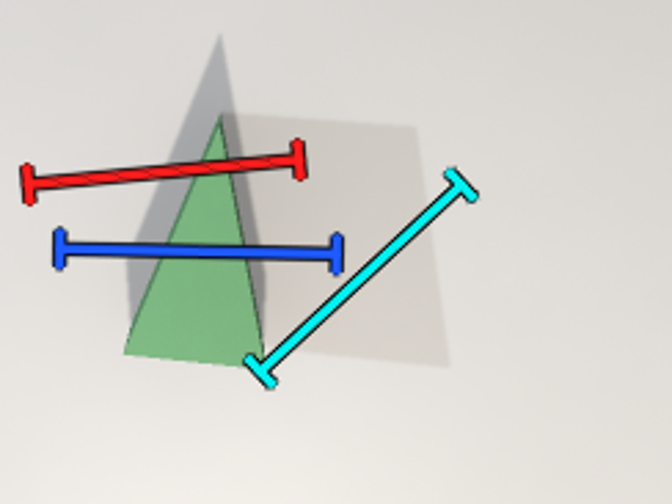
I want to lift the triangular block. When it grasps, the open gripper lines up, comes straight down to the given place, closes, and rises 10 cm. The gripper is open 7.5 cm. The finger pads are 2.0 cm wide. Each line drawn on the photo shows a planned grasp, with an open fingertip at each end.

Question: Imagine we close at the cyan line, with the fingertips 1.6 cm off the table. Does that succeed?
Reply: No
